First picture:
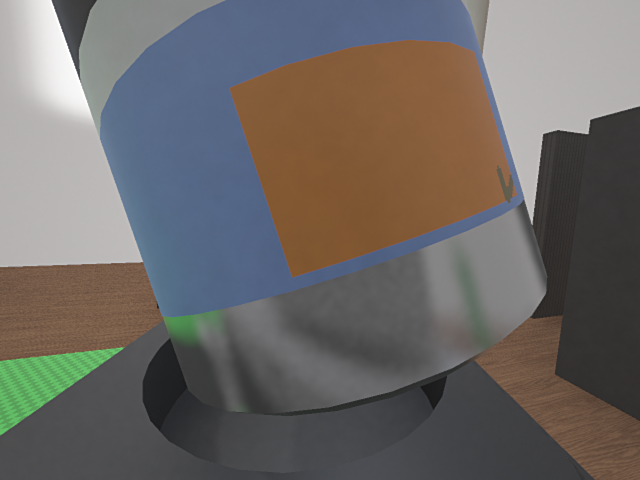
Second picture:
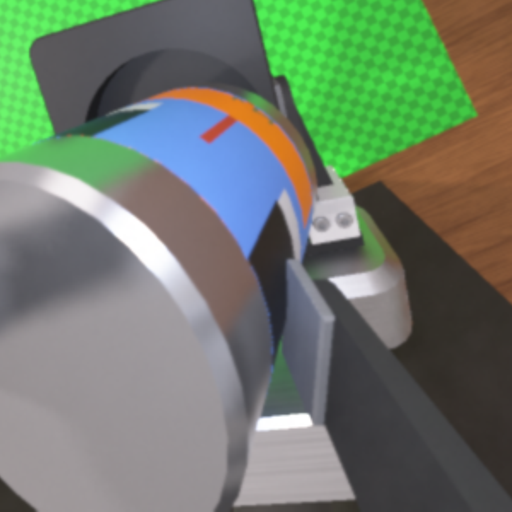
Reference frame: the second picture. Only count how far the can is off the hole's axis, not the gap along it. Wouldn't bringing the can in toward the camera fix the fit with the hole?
Yes

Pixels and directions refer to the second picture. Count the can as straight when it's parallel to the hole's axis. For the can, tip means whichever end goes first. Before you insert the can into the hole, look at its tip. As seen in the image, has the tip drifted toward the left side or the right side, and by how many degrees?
The right side, 18 degrees

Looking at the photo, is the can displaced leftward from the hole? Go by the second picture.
No

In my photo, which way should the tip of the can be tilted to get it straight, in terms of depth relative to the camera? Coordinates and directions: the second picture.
Away from the camera

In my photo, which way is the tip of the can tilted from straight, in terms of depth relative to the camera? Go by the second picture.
Toward the camera
